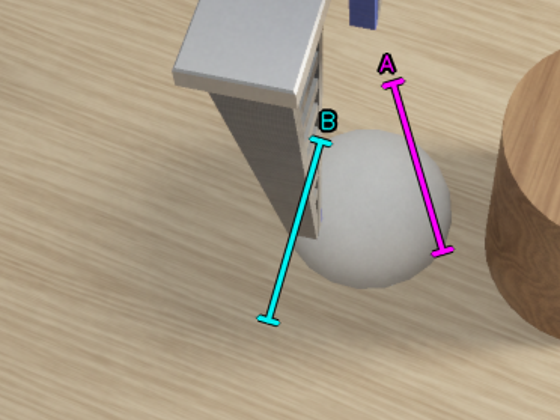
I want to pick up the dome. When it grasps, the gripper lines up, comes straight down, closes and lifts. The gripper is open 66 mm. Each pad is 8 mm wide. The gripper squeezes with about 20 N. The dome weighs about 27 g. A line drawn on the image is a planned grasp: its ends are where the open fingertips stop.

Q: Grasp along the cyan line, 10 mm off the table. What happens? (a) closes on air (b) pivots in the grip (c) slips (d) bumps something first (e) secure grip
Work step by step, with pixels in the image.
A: Open fingertips: (268, 320) and (320, 141)
Way in: a finger hits the dome at (332, 137).
Answer: d
